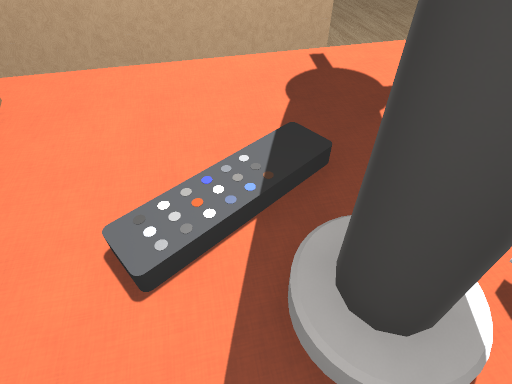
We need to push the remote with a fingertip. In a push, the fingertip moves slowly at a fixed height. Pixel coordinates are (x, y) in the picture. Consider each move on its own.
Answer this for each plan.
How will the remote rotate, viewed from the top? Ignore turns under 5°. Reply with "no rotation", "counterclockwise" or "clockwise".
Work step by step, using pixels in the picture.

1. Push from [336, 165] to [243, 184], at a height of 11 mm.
Center of mass: [233, 189]
Looking along the push, its line passes 1 mm right of the center of mass.
The fingertip meets that side 63° from head-on, so it slides along it, and the force ends up right of the center of mass.
That turns it counterclockwise.
Answer: counterclockwise

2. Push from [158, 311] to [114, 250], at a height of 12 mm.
Center of mass: [233, 189]
Looking along the push, its line passes 80 mm left of the center of mass.
Pushing on the left turns it clockwise.
Answer: clockwise
